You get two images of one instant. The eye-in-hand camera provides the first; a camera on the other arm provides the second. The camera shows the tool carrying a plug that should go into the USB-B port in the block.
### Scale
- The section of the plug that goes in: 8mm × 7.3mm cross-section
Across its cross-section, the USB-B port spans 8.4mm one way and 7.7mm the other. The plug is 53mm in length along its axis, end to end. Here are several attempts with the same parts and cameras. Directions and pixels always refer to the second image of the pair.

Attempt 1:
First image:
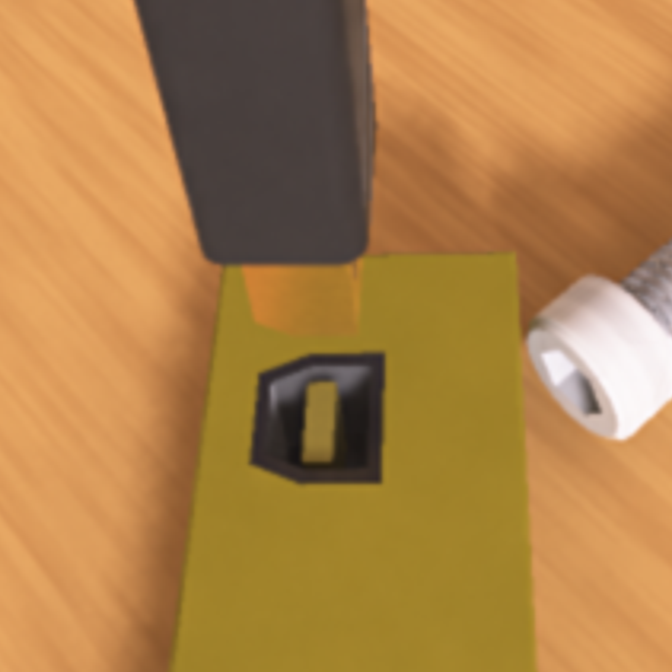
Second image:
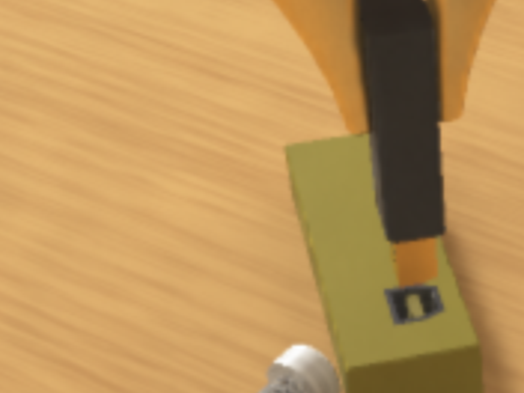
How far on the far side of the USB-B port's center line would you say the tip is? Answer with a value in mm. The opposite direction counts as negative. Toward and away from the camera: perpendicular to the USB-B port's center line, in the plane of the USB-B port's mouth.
-4.4

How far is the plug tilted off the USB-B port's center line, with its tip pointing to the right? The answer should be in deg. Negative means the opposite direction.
-0.5

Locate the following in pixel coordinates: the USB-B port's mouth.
(415, 302)

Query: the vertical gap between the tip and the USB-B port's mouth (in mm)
11.1

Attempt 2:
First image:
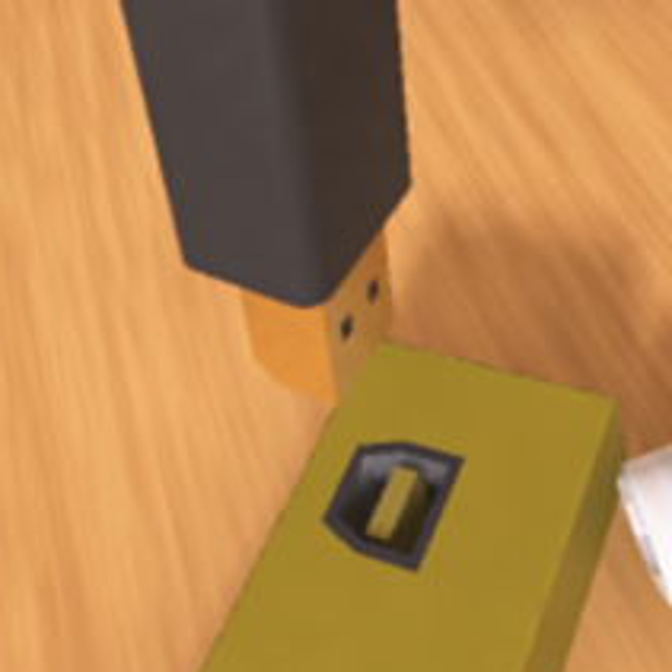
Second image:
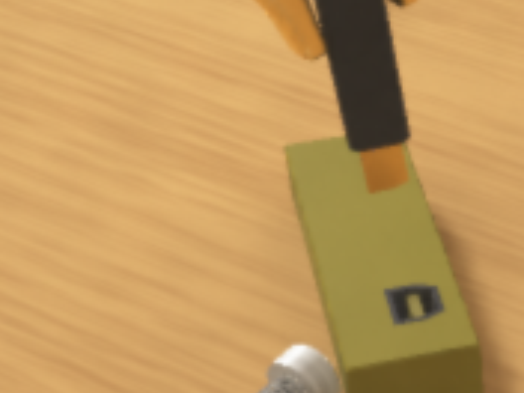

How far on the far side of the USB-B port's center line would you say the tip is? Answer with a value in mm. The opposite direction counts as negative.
+2.0

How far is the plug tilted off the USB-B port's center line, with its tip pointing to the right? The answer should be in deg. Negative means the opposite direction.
+4.2

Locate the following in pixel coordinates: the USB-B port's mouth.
(415, 302)

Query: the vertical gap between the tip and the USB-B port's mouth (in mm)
27.7

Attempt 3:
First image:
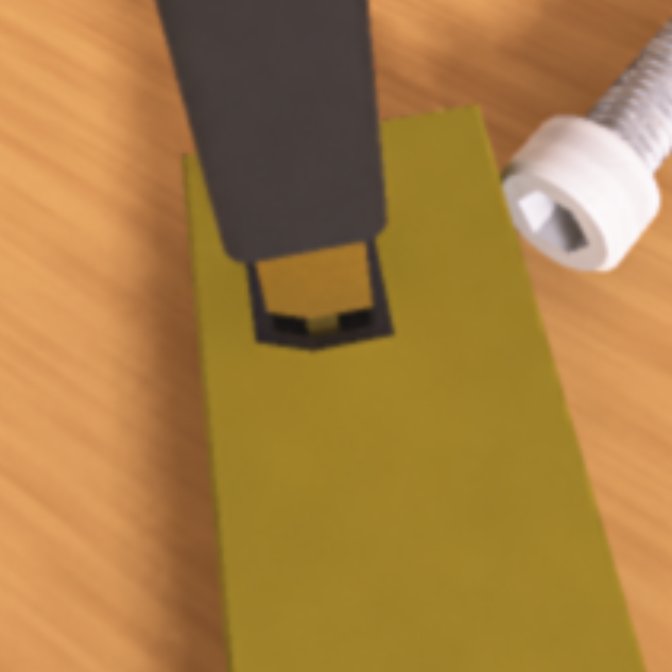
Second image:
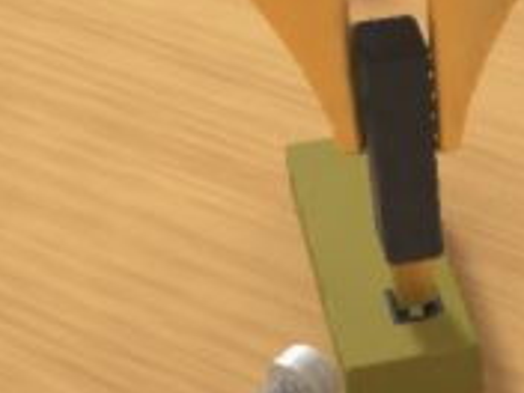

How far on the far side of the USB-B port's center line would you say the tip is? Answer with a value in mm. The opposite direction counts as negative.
0.0

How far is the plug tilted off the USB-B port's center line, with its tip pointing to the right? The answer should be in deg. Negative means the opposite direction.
-0.1

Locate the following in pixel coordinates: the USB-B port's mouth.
(415, 302)

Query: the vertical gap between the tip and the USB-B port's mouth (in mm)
2.2

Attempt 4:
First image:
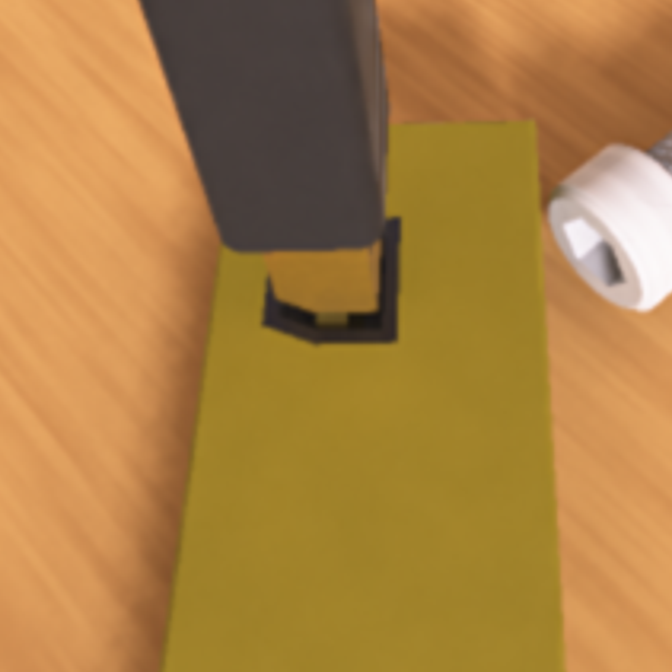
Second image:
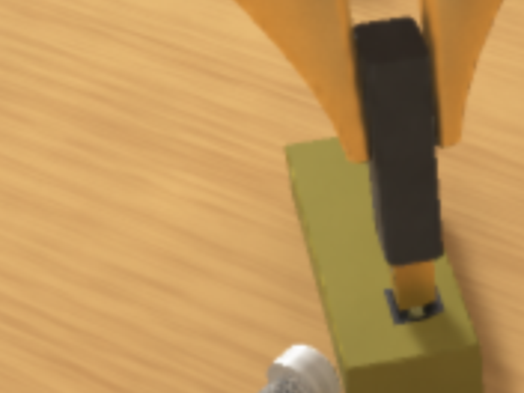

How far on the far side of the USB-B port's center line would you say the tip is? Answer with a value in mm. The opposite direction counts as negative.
0.0

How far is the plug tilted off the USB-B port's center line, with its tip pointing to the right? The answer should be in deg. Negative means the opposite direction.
-0.1

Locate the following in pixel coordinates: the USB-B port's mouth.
(415, 302)

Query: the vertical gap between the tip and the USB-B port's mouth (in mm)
2.0

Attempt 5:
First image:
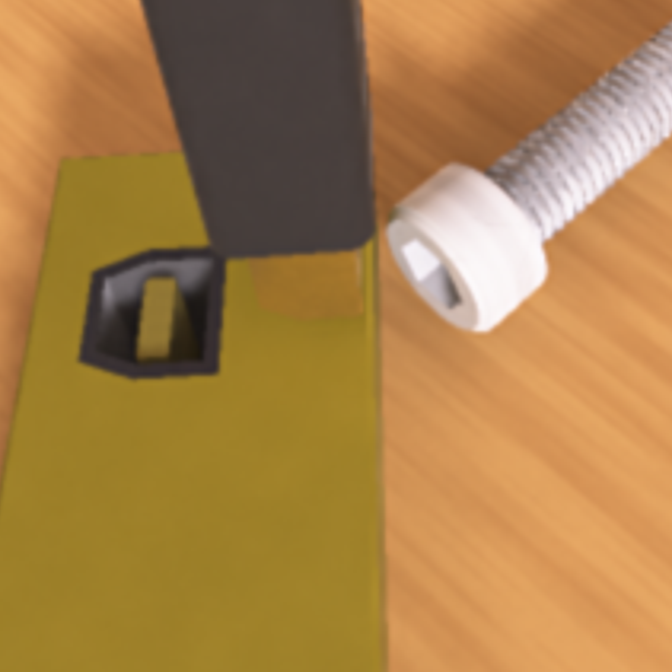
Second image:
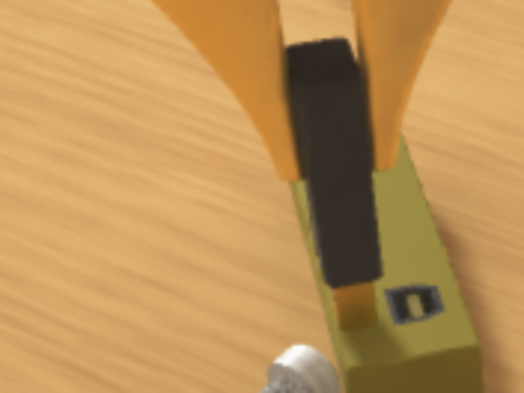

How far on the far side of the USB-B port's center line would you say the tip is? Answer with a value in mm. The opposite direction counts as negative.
-3.2

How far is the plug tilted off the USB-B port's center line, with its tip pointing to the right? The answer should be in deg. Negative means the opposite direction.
0.0

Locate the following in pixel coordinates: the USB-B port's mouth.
(415, 302)

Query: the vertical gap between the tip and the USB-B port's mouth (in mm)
1.1

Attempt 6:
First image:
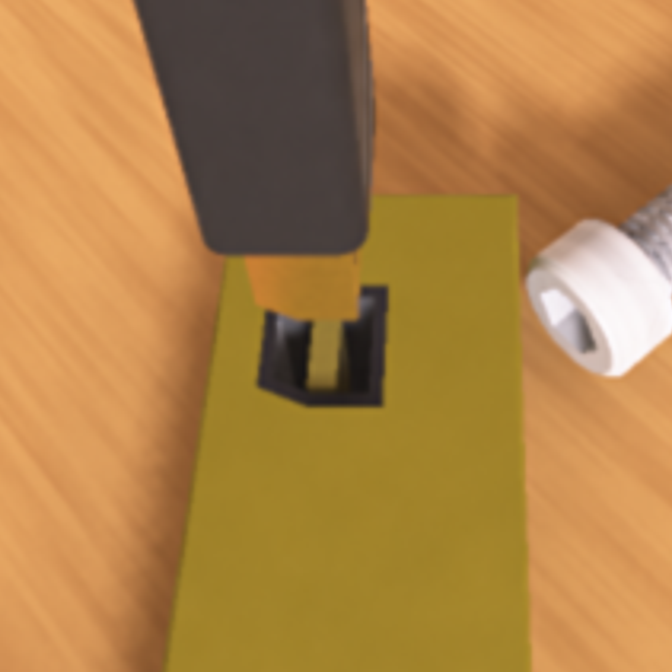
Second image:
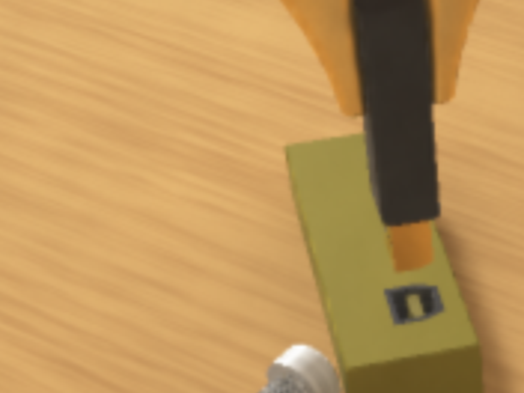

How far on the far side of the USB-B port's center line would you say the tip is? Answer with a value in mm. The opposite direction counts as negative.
0.0

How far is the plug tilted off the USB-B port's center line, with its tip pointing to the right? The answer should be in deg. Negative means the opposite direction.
0.0

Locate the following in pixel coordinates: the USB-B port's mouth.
(415, 302)

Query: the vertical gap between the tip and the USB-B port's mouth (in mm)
10.8
